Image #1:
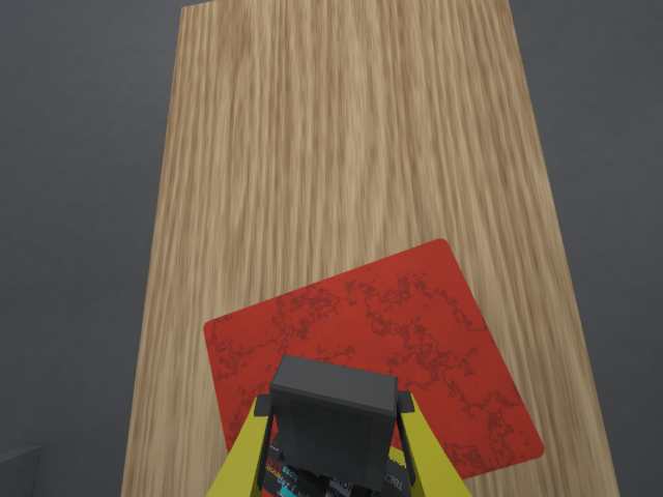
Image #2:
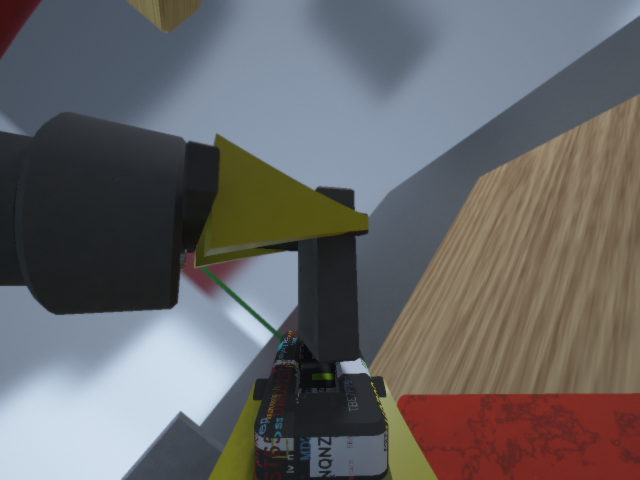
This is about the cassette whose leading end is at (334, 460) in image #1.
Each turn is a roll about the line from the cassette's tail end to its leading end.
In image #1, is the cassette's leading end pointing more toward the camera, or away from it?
away

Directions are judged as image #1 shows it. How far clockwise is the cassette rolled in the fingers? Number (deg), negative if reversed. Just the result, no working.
15
